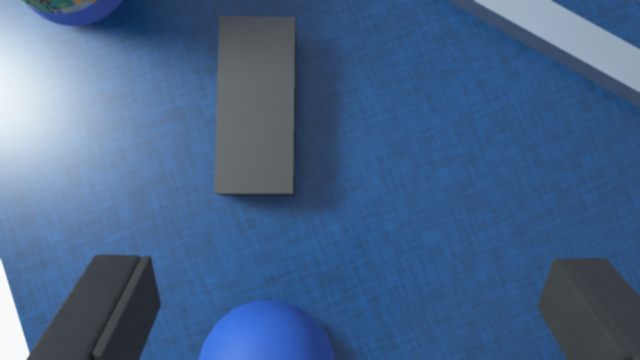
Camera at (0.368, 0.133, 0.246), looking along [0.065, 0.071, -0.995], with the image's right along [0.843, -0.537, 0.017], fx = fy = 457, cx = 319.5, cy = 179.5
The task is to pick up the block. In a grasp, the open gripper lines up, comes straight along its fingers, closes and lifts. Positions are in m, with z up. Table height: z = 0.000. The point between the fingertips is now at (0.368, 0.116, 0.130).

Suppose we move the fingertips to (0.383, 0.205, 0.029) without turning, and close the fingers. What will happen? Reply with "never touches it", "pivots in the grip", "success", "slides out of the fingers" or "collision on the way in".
never touches it

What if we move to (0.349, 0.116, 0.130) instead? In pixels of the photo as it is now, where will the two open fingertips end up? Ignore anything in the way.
(90, 322) and (482, 324)

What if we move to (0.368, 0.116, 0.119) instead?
(170, 275) and (523, 277)
